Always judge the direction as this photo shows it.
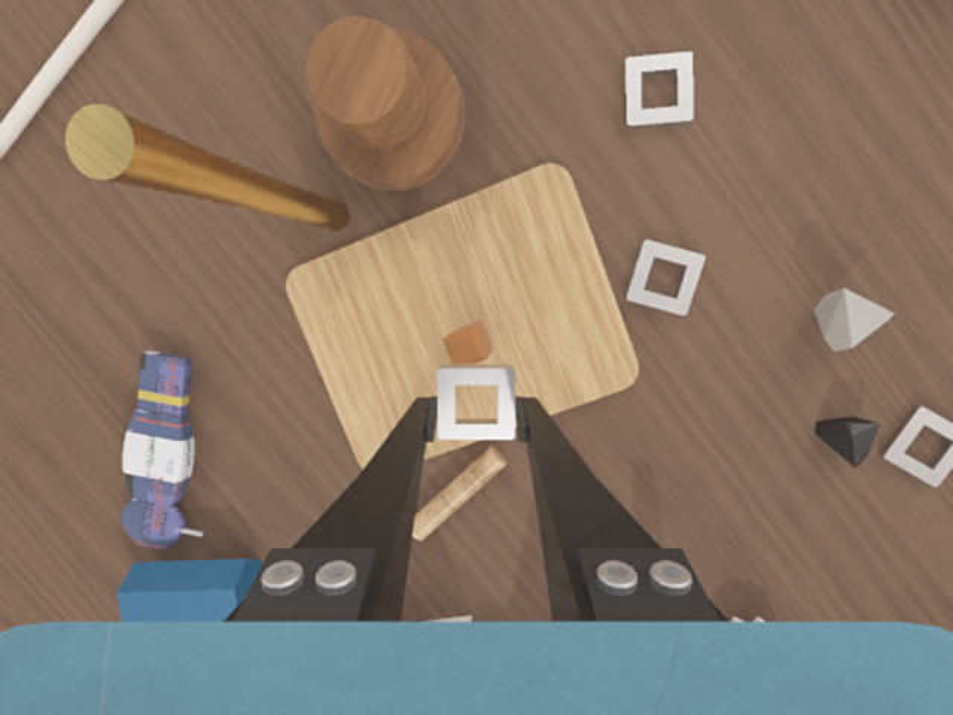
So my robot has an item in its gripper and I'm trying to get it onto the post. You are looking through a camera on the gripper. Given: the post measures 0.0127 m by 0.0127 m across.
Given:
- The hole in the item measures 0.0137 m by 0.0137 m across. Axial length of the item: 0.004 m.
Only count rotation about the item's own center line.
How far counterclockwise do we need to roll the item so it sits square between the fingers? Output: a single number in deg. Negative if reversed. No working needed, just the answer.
0
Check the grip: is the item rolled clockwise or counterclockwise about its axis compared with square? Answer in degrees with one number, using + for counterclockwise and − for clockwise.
0
